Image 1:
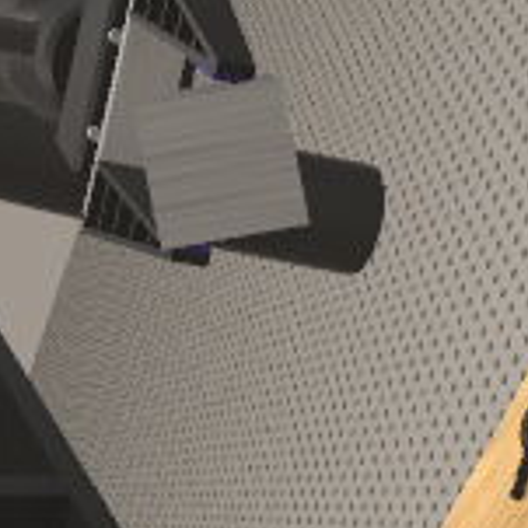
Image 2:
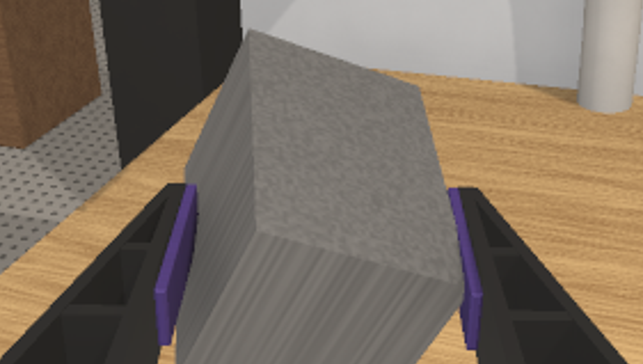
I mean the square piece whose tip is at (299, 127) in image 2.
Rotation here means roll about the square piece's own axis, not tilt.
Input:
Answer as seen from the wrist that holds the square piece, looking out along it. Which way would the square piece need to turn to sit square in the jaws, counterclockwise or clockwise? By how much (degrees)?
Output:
24° counterclockwise

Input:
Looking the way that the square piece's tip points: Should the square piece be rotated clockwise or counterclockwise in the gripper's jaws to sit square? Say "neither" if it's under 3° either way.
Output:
counterclockwise

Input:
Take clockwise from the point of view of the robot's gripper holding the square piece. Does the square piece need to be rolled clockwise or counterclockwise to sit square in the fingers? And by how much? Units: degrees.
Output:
24° counterclockwise
